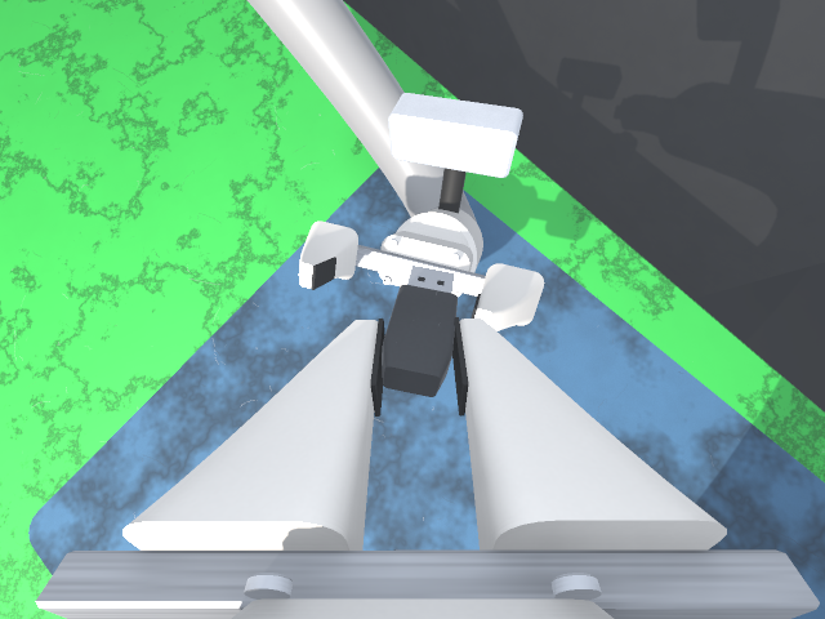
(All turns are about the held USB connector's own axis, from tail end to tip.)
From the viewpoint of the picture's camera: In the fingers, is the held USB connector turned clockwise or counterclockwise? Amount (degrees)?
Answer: clockwise, 8 degrees
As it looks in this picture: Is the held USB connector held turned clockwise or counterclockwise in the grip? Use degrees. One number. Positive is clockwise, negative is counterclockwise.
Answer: +8
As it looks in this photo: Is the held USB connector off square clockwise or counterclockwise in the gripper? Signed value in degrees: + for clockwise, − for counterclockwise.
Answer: +8
